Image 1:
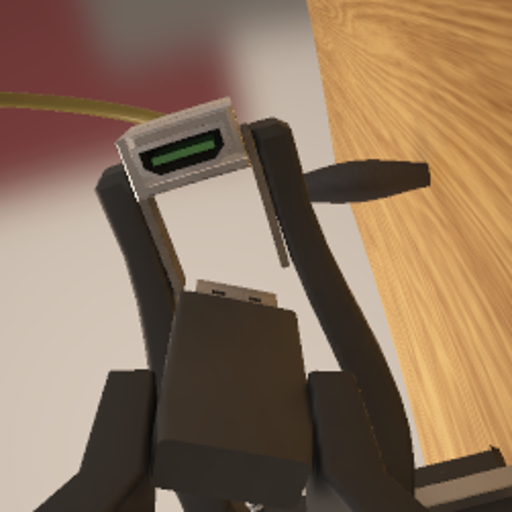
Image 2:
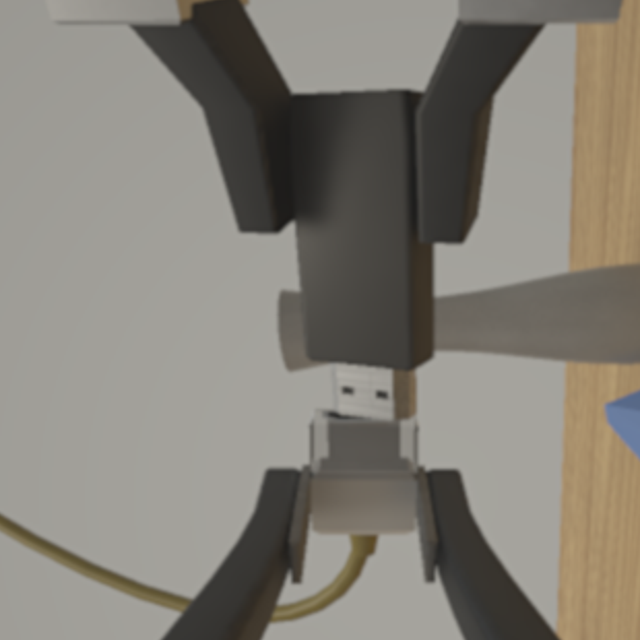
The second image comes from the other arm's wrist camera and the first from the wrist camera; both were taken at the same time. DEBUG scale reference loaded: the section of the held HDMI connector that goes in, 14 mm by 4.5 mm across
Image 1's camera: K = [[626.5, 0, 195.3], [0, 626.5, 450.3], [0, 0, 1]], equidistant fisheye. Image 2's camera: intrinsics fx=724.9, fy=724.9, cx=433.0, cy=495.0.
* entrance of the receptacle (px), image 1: (182, 153)
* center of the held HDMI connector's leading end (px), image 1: (234, 296)
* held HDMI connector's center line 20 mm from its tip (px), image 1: (233, 356)
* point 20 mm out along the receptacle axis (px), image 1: (175, 175)
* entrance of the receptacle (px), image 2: (364, 416)
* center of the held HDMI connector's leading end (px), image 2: (372, 414)
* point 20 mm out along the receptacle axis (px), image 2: (364, 314)
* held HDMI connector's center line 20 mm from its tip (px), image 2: (367, 288)
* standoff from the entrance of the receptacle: 7.3 mm
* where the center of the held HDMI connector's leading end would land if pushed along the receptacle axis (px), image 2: (372, 456)
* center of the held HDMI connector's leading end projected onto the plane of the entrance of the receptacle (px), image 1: (233, 281)

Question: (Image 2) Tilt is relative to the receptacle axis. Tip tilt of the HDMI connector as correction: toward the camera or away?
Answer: As correction, the tip should be tilted 4° toward the camera.

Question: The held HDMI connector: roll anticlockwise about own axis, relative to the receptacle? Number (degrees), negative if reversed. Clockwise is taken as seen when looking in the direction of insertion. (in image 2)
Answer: -28

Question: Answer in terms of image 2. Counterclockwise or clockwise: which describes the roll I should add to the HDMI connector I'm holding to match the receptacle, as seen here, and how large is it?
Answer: Counterclockwise, 28°.

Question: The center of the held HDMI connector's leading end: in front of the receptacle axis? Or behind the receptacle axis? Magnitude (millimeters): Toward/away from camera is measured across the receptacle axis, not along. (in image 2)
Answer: 25.9 mm in front

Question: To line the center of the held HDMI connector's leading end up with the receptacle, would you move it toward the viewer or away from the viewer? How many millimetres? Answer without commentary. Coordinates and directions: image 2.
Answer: 25.9 mm away
